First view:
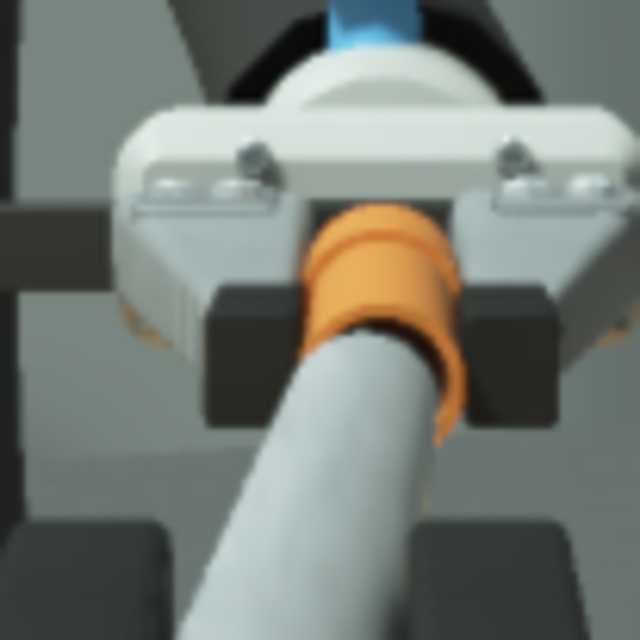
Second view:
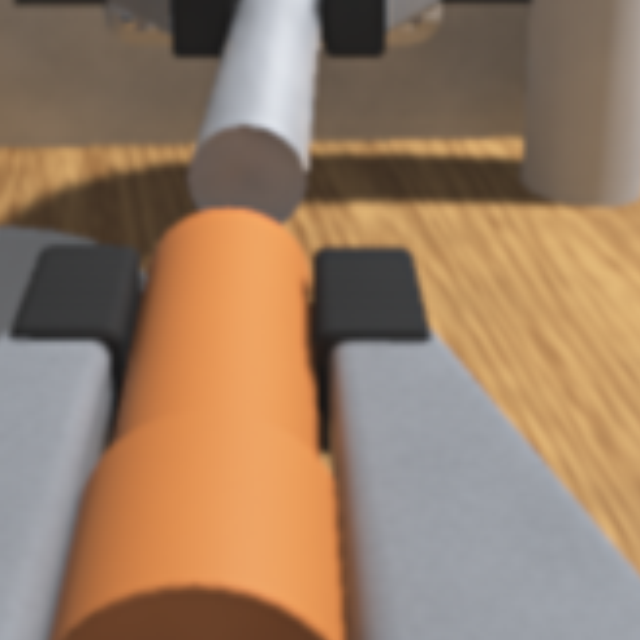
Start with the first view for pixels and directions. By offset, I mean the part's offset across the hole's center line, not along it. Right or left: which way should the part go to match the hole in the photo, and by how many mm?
Right, 1.4 mm

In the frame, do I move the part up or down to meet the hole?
down

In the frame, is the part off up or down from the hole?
up

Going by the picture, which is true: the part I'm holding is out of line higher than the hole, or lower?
higher

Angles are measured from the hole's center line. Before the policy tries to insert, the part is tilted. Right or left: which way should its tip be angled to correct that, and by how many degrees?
Left, 3 degrees
